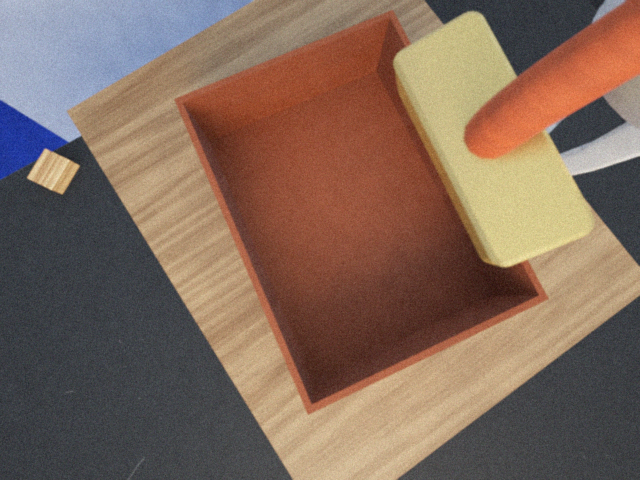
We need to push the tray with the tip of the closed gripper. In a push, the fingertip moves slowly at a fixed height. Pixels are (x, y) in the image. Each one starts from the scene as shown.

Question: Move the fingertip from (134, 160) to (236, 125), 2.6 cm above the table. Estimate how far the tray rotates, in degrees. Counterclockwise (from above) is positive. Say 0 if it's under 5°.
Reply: -13

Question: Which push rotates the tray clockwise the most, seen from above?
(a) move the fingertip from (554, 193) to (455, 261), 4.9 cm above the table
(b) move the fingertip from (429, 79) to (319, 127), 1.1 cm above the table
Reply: (a)

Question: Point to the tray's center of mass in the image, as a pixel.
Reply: (348, 210)

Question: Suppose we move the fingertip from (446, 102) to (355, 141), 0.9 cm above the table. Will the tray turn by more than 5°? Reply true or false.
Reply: true

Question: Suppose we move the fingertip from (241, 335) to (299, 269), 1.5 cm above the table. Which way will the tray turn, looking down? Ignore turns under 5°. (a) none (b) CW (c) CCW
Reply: a

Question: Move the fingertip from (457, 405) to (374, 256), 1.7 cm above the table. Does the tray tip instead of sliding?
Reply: No

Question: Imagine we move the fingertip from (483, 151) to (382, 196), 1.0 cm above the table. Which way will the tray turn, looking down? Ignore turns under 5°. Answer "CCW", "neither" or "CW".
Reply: neither

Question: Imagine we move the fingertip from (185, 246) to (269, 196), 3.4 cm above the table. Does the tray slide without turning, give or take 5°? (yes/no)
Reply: no

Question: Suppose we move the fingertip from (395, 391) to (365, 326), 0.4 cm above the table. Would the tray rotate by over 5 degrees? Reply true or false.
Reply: false

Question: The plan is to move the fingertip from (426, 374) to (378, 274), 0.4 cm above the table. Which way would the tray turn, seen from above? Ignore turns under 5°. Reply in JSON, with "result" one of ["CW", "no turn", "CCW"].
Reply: {"result": "no turn"}

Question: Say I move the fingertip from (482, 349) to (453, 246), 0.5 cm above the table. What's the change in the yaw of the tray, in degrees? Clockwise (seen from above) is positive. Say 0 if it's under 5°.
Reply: -18

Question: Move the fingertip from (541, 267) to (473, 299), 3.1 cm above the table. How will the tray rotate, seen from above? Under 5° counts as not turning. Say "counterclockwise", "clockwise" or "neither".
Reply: clockwise

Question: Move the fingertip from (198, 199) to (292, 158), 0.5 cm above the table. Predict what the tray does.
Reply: It slides, and turns clockwise by about 20° (seen from above).

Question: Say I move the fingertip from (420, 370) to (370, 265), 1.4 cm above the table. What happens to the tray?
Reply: It slides along with almost no turn.
